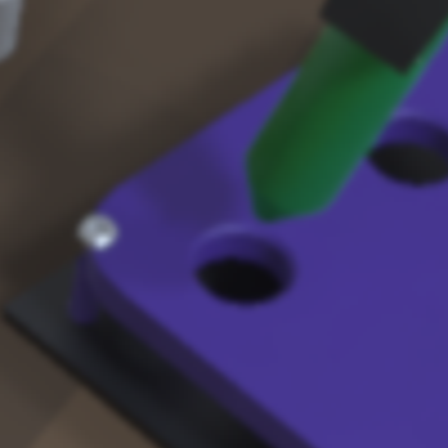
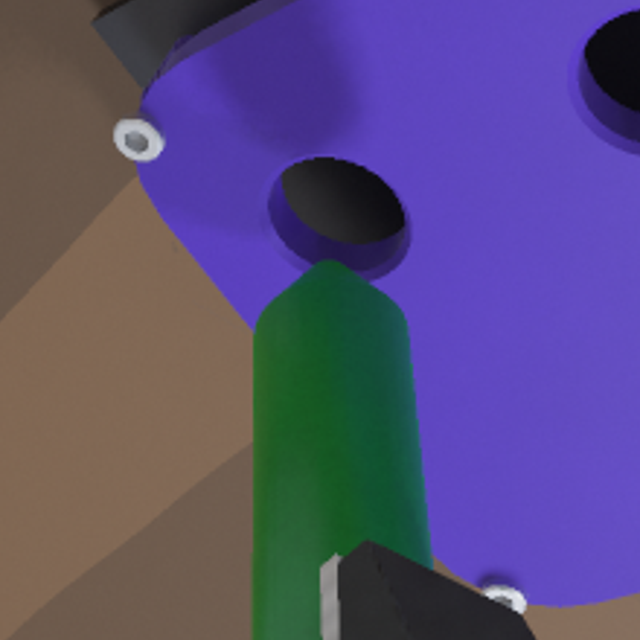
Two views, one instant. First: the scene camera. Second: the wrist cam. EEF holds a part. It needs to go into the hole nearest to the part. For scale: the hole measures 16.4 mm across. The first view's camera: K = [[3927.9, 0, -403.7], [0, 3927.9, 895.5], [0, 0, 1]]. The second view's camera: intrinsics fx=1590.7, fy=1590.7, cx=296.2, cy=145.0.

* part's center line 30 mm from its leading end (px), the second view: (338, 488)
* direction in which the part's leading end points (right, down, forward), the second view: [-0.02, -0.61, 0.79]
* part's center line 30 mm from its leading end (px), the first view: (347, 90)
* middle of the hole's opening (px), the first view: (242, 265)
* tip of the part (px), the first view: (263, 214)
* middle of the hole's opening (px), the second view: (334, 221)
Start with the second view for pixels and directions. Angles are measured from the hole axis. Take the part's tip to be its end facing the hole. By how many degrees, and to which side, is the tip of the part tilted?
16° to the left
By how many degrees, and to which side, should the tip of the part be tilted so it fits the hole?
16° to the right
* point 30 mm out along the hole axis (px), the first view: (270, 134)
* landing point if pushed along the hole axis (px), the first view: (253, 259)
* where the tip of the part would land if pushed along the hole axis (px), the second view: (351, 216)
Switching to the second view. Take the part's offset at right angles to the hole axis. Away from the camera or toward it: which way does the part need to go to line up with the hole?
away
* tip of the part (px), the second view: (328, 274)
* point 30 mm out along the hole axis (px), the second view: (260, 396)
